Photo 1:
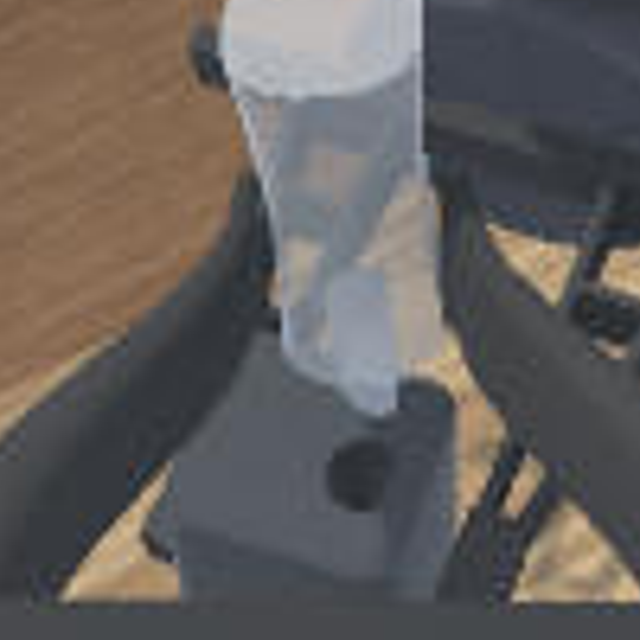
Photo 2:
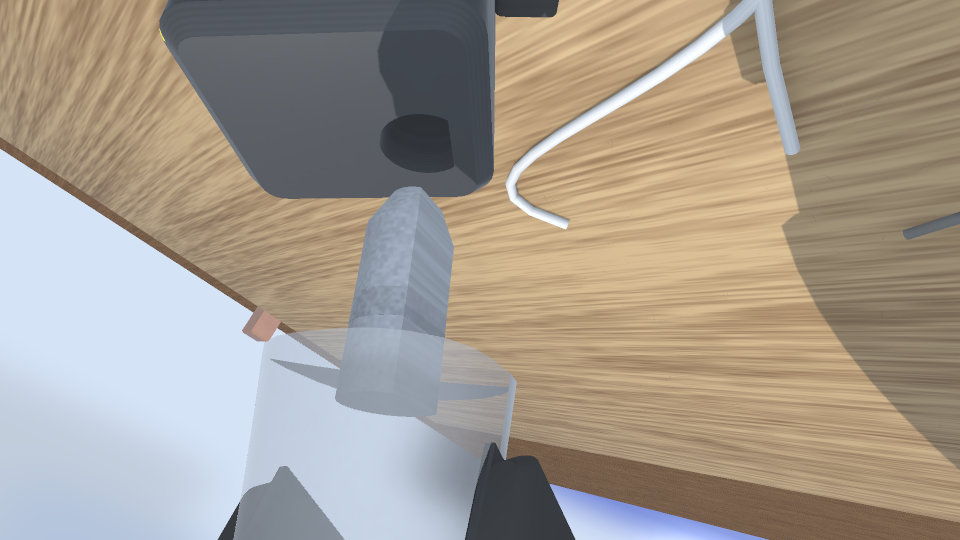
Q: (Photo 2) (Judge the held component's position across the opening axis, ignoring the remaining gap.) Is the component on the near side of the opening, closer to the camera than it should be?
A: Yes
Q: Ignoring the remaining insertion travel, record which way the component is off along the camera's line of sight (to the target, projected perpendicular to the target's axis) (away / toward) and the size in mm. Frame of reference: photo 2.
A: Toward, 4.7 mm
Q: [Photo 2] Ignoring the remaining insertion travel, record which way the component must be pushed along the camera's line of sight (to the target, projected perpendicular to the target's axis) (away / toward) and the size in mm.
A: Away, 4.7 mm
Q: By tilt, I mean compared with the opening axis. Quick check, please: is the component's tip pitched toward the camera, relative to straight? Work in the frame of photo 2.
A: Yes
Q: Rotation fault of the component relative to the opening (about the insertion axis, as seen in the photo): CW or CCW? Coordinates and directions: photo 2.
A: CCW
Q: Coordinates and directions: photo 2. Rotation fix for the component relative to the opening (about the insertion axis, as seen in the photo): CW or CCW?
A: CW
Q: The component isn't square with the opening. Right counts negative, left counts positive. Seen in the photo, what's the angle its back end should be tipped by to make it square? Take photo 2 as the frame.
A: -3°
